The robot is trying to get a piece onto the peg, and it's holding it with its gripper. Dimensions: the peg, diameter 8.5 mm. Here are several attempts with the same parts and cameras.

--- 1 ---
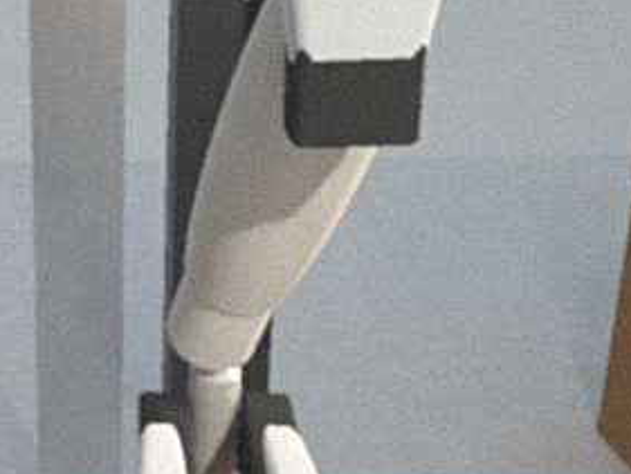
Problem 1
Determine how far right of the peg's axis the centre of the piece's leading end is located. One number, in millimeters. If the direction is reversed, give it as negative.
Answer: -1.2

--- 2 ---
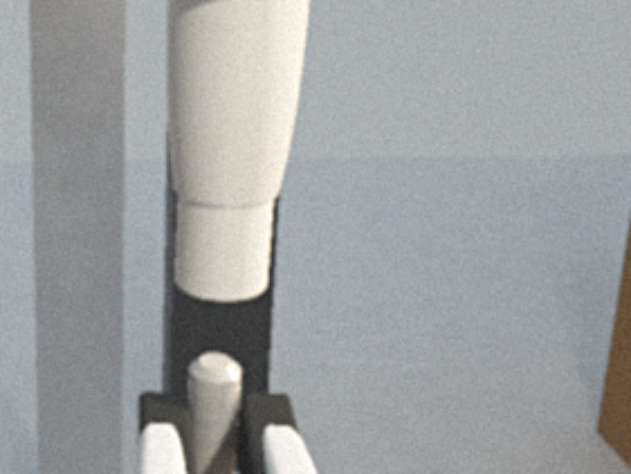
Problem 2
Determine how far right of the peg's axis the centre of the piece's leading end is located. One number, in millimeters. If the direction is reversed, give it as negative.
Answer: 0.0

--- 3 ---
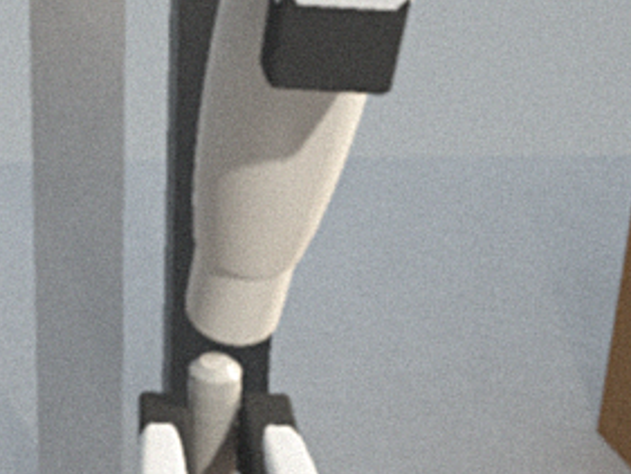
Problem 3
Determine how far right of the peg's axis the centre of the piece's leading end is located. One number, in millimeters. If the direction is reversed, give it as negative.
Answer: 2.1

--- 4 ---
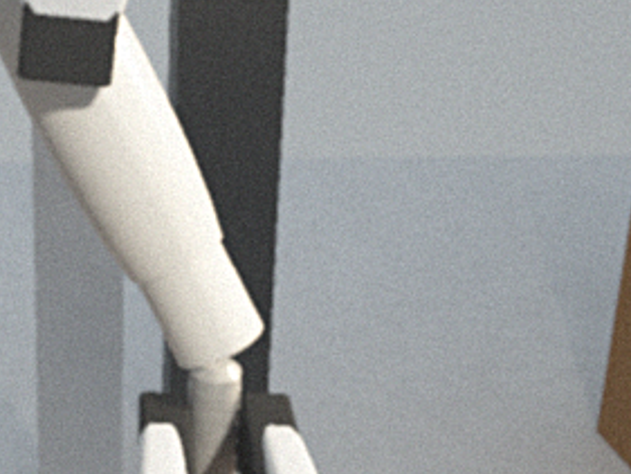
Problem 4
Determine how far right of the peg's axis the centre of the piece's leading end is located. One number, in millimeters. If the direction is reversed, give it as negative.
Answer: 0.7

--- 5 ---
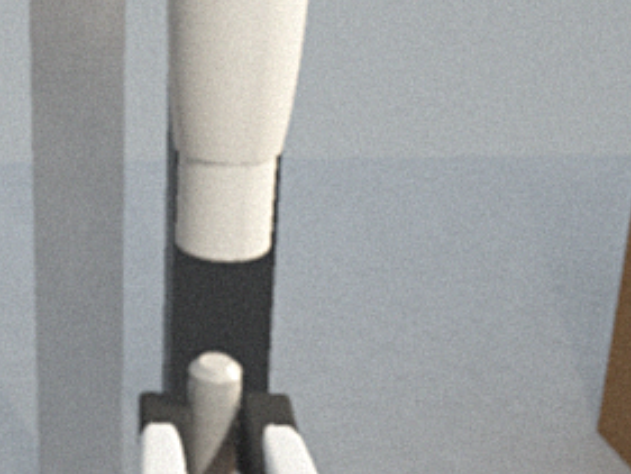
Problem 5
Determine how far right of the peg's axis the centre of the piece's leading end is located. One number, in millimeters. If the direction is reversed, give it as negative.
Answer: 0.0

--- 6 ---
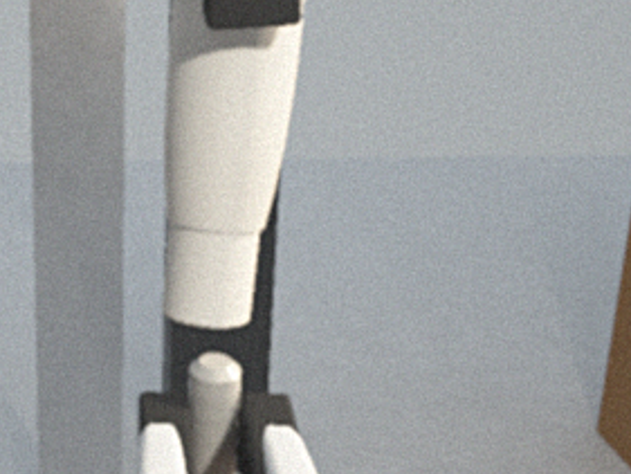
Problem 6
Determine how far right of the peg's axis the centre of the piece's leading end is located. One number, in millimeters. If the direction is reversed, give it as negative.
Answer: -2.2
